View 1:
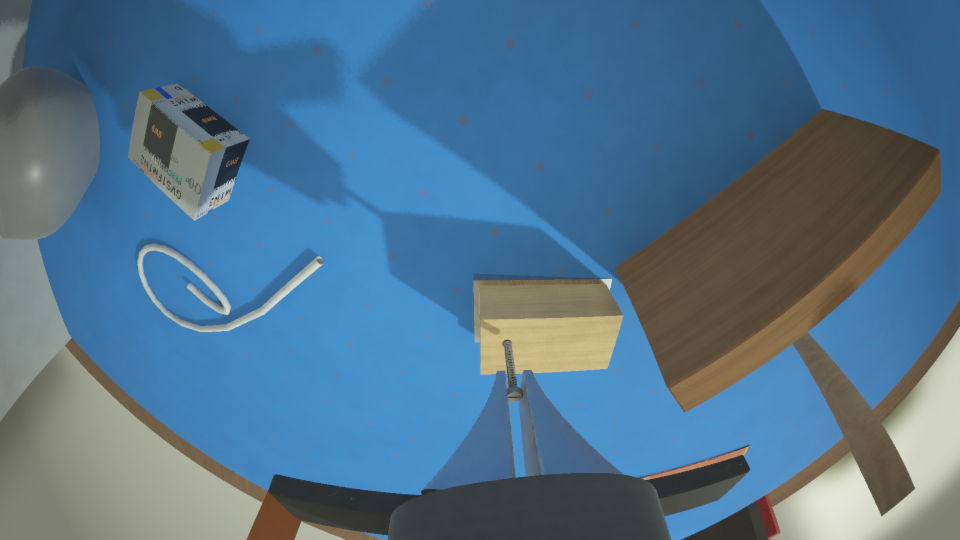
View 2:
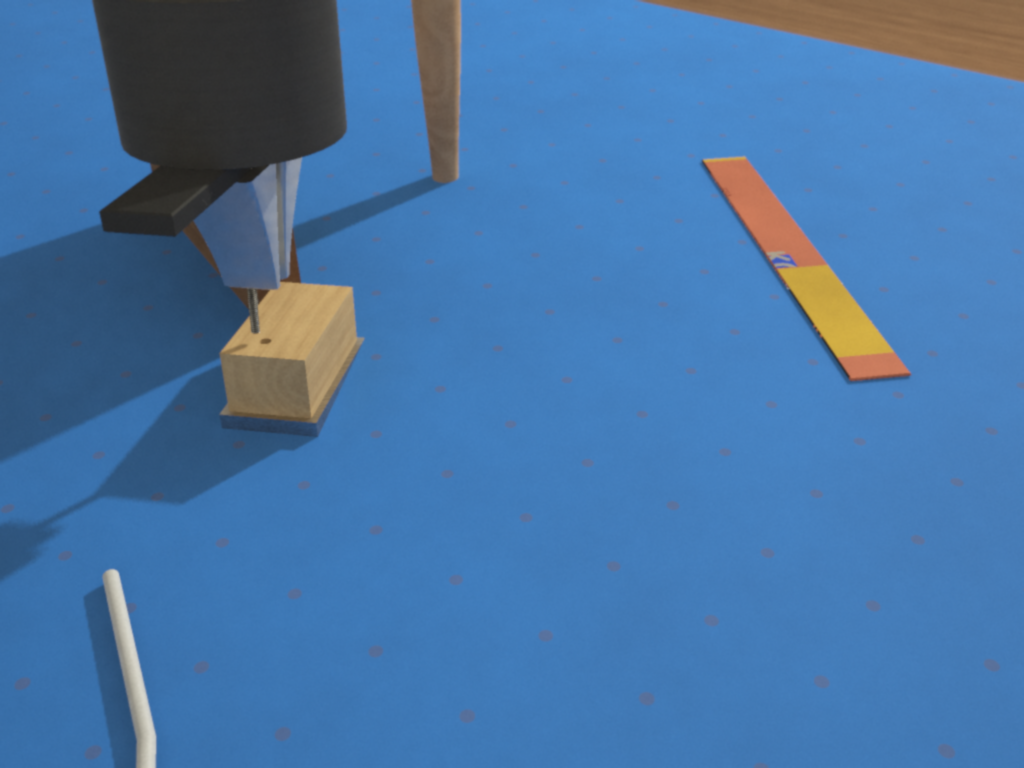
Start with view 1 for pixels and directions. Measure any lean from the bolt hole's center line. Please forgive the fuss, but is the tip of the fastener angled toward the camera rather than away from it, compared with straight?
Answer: Yes

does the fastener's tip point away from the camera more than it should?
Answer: no

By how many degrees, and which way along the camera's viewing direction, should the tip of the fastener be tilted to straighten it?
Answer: 3° away from the camera

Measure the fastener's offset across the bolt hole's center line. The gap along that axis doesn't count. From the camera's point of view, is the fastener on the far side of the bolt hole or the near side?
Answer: The near side
